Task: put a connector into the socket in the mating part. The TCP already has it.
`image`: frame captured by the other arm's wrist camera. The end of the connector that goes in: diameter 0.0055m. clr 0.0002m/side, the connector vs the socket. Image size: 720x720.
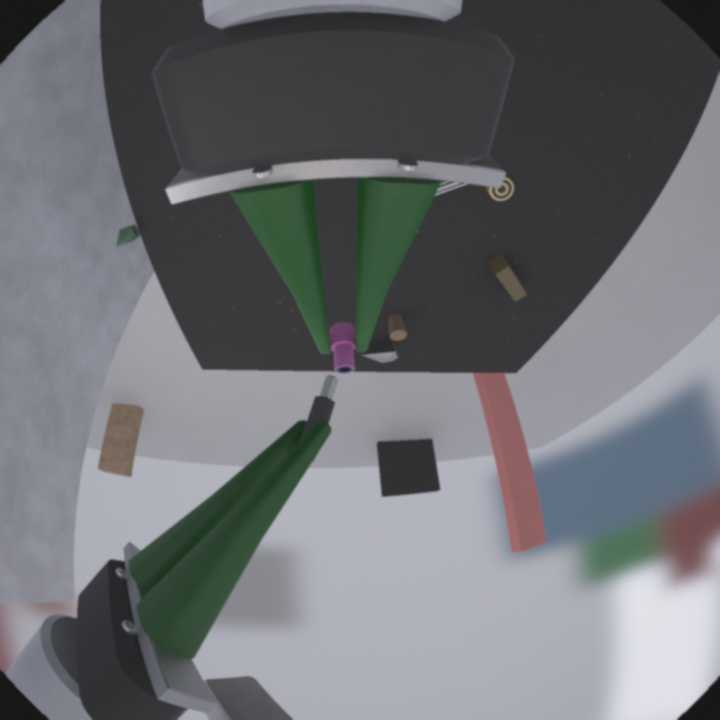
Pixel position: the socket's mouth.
[344, 369]

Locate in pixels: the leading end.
[332, 377]

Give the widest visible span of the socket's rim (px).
12 px

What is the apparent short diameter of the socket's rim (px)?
5 px

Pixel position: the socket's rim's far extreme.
[344, 372]

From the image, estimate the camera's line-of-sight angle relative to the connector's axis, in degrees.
70.6°

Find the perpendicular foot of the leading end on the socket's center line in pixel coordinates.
[345, 386]

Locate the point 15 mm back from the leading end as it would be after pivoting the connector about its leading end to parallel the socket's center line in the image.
[333, 409]

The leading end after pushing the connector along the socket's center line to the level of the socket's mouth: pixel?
[331, 358]

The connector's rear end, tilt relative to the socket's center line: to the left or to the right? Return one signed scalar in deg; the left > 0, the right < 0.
19.4

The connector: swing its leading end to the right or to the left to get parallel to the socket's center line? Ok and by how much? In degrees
Left, 19.4°

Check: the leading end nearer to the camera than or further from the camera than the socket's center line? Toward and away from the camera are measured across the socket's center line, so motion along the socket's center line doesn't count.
Nearer
